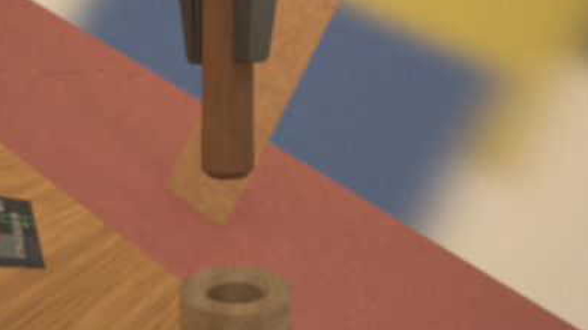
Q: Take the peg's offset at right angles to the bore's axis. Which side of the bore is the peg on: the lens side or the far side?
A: the lens side

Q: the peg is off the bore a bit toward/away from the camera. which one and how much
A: toward, 1.4 mm

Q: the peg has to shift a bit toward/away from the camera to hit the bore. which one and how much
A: away, 1.4 mm

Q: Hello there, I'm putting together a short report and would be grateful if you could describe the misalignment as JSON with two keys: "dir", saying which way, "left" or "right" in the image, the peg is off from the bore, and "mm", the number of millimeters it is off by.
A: {"dir": "left", "mm": 1.5}
